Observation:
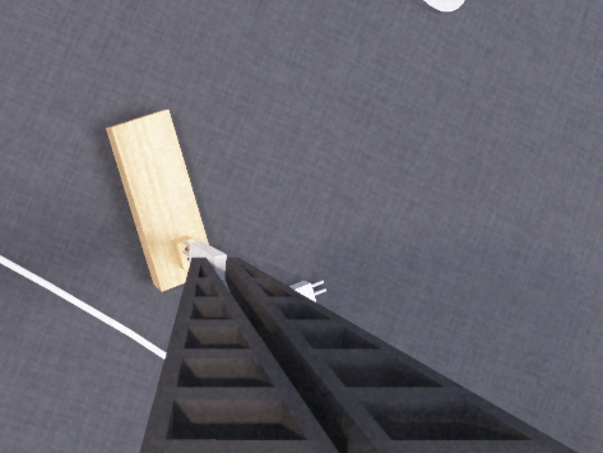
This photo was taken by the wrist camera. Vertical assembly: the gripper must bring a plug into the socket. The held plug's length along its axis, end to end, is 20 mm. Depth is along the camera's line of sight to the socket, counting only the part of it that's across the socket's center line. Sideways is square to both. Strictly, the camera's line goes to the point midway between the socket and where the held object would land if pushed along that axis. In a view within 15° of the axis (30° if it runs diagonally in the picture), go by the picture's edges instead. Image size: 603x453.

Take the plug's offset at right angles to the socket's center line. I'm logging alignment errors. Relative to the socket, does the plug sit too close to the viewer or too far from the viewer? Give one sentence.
It sits too close to the viewer.
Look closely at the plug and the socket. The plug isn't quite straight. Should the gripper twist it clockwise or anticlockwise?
anticlockwise
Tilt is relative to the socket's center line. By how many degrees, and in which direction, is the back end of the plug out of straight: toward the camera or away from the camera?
16°, away from the camera
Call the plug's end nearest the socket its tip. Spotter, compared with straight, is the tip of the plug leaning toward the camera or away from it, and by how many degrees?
Toward the camera, 16°
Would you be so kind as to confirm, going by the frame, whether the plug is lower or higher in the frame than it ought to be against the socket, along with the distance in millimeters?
Higher, 1.5 mm
